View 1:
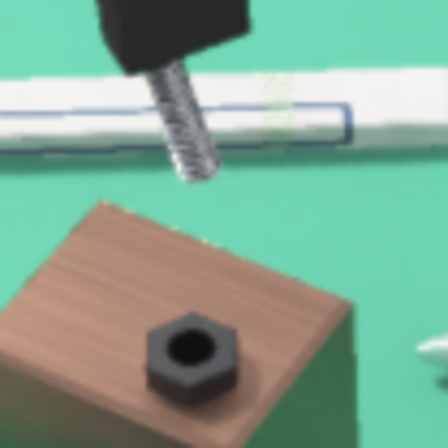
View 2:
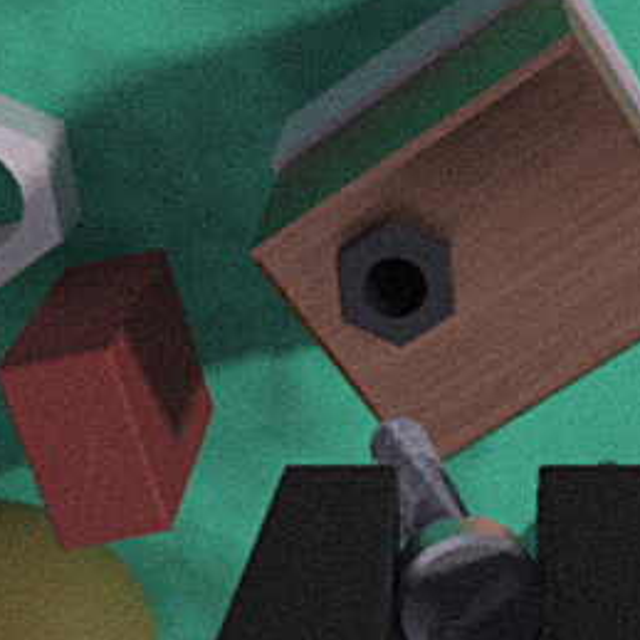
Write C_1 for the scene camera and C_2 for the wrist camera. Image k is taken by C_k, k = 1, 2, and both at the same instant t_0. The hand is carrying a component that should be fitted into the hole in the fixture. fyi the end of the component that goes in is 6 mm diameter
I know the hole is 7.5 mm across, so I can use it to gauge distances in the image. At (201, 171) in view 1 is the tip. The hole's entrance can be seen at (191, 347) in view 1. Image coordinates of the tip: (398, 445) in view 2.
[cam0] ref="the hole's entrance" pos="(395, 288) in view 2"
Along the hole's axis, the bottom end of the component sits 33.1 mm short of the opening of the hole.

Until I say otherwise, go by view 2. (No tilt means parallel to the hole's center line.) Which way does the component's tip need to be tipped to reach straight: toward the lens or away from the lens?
Toward the lens, by 10.5°.
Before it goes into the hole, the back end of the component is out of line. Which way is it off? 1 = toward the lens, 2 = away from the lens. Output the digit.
1
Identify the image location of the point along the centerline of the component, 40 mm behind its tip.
(463, 589)
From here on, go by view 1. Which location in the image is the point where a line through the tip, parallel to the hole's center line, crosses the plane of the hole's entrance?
(214, 330)
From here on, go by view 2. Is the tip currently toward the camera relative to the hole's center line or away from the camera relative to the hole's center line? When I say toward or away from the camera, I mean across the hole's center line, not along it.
Away
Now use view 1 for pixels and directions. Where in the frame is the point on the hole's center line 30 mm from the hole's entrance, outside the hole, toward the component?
(178, 204)
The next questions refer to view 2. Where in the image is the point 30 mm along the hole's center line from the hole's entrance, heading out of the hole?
(382, 390)
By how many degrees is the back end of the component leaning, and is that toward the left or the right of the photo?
8.1°, toward the right.
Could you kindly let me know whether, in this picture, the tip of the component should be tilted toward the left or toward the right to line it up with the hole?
The tip should be tilted toward the right.
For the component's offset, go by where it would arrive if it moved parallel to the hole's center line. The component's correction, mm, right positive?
-2.1 mm
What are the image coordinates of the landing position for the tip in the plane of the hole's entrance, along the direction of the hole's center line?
(409, 324)
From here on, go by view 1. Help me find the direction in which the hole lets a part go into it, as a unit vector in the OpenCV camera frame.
[0.01, 0.66, 0.75]
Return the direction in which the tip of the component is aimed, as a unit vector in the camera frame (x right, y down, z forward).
[0.23, 0.69, 0.68]
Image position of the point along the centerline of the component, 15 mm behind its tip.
(171, 90)
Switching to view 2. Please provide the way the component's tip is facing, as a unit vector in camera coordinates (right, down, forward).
[-0.16, -0.30, 0.94]
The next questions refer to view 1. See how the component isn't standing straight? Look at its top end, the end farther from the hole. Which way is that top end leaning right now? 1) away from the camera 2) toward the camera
1
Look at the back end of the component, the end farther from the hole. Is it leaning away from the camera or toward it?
Away
